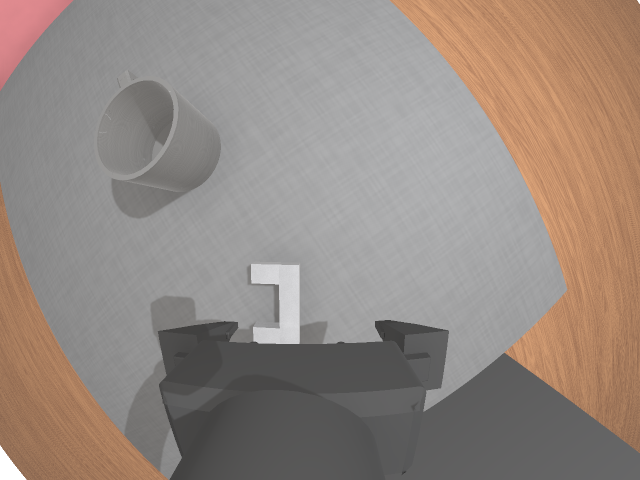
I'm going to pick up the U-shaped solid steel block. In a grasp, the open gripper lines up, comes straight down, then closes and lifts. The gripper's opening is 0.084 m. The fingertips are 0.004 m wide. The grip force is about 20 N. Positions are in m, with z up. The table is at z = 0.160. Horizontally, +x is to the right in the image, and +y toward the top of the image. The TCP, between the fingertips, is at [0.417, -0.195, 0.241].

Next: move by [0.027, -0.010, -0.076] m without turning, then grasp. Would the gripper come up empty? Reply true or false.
true

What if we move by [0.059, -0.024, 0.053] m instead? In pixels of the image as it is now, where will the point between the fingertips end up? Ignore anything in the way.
[425, 403]

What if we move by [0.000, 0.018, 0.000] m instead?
[305, 298]

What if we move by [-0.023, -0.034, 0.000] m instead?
[270, 372]

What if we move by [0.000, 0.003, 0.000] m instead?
[305, 320]

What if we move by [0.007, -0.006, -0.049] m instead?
[318, 310]

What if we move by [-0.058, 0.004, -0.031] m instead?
[228, 302]

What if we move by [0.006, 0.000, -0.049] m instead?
[316, 303]

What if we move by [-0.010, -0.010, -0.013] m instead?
[291, 333]
